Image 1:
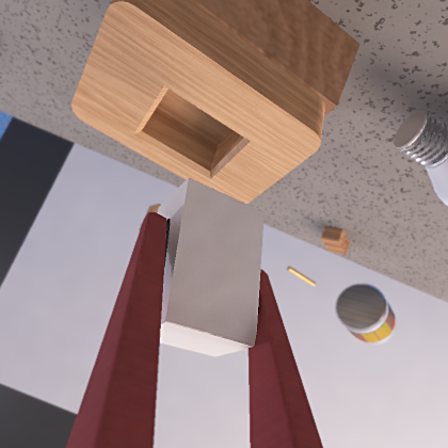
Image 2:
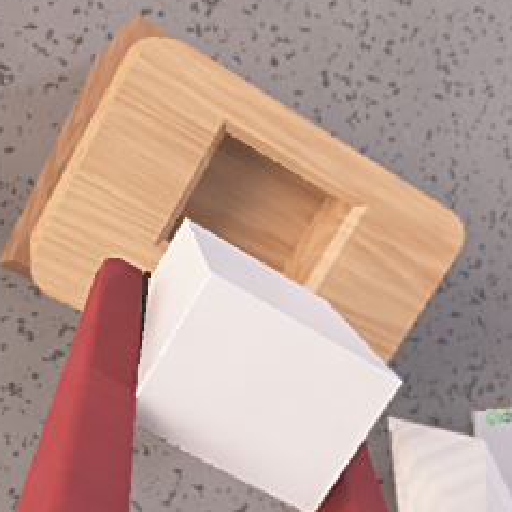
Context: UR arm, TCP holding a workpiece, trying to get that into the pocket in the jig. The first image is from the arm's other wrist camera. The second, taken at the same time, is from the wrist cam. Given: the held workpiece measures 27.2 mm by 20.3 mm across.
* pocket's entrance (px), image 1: [190, 137]
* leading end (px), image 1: [210, 208]
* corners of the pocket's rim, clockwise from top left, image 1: [167, 92], [243, 141], [208, 174], [139, 134]
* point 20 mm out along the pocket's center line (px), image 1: [176, 177]
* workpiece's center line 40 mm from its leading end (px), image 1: [194, 330]
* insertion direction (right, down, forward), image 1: [0.22, -0.84, 0.49]
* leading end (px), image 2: [225, 311]
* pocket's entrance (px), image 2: [262, 225]
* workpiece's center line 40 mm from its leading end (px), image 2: [260, 392]
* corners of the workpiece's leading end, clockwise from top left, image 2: [185, 217], [324, 299], [261, 398], [123, 323]
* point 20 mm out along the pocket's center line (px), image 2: [290, 249]
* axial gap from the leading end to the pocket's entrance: 35.0 mm
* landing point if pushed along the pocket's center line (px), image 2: [187, 258]
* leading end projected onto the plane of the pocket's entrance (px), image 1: [231, 132]

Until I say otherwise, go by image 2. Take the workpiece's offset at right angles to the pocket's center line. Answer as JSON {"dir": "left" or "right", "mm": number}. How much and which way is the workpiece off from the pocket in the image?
{"dir": "left", "mm": 15.7}

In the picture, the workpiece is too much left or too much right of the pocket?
Too much left

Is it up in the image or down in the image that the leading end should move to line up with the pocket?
up

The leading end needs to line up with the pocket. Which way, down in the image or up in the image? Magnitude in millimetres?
up, 6.0 mm

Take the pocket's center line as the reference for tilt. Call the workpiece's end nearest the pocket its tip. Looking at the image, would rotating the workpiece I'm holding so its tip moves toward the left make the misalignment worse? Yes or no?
No

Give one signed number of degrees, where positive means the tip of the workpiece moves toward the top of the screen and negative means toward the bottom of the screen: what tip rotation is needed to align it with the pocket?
4

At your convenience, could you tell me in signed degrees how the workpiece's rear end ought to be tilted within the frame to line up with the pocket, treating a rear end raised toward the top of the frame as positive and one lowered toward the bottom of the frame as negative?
-4°

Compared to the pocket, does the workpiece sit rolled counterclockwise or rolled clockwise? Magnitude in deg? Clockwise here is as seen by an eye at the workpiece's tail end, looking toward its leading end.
clockwise, 1°

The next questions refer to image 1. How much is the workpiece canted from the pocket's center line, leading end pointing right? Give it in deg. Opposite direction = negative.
-7
